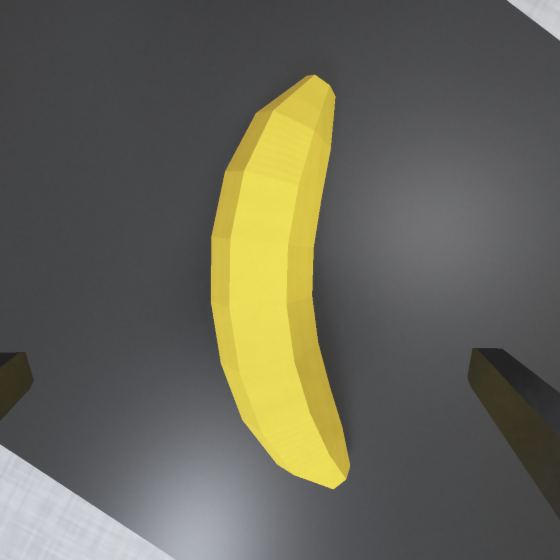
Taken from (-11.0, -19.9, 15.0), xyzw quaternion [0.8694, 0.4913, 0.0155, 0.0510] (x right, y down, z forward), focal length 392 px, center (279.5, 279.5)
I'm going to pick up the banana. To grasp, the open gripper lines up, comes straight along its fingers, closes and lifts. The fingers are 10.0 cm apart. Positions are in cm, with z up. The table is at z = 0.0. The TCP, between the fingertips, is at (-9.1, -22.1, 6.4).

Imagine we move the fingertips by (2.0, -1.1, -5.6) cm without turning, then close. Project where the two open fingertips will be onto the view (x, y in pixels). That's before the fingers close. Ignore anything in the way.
(133, 378) and (400, 377)

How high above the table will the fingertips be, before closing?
0.9 cm

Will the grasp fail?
No

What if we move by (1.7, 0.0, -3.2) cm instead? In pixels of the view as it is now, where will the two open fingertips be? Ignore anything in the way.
(126, 378) and (448, 376)

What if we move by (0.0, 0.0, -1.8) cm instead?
(73, 345) and (438, 341)

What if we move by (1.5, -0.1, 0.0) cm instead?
(61, 423) and (496, 421)

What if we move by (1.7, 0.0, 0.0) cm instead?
(70, 425) and (504, 424)

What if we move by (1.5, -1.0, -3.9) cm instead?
(107, 381) and (408, 378)

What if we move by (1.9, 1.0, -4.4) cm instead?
(168, 358) and (463, 355)
